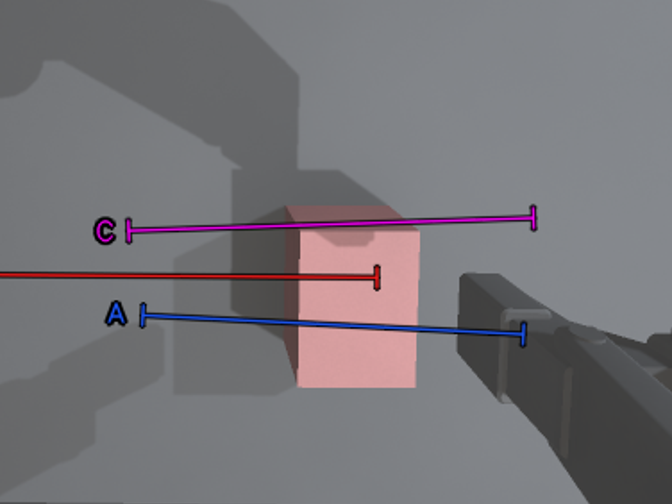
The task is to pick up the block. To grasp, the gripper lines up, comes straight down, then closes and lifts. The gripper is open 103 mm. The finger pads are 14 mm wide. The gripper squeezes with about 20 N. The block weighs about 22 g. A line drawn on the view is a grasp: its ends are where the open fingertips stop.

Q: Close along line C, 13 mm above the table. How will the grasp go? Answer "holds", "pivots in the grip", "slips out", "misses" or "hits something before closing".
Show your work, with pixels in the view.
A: Open fingertips: (128, 230) and (533, 218)
Way in: clear.
The fingers overlap it by 9 mm from their tips.
Width at the pads: 28 mm
Once gripped, the pads press on it head-on.
Weight: about 22 g
Center of mass: (346, 290), 17 mm horizontally from the middle of where it's gripped
The pads can hold that.
Answer: holds
